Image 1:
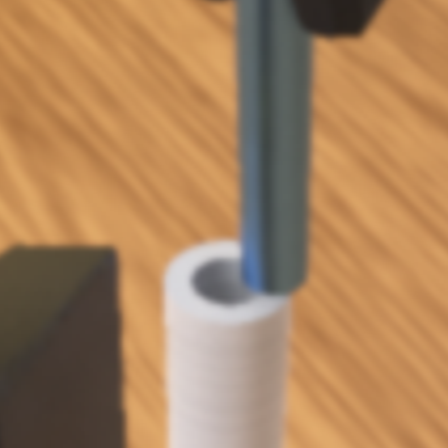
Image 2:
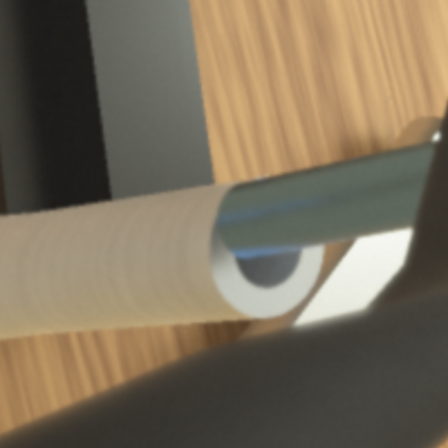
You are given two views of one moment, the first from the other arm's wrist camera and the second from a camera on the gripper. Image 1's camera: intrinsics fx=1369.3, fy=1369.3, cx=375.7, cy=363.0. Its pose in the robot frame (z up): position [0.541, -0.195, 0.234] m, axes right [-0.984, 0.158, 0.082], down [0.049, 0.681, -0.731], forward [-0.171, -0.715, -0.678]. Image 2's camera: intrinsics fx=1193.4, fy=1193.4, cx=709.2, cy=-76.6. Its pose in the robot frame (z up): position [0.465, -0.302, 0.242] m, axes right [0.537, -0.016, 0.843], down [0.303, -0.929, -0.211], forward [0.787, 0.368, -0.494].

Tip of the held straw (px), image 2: (248, 219)
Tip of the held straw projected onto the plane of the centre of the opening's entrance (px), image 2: (232, 222)
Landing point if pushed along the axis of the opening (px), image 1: (274, 290)
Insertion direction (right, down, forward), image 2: [-0.84, 0.21, 0.49]
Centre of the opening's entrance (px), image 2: (269, 245)

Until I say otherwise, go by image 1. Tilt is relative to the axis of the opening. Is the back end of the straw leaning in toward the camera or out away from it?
toward

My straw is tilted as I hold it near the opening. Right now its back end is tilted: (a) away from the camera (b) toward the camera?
b

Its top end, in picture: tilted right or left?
left

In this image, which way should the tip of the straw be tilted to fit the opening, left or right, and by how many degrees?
Left, 2 degrees

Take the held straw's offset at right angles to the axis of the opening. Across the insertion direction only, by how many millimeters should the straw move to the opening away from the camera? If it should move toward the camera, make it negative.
+1.1 mm
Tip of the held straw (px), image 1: (274, 272)
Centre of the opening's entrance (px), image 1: (229, 280)

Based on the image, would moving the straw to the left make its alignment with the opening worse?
No
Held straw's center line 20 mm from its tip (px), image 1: (274, 82)
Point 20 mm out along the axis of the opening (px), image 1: (231, 87)
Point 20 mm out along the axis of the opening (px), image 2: (444, 225)
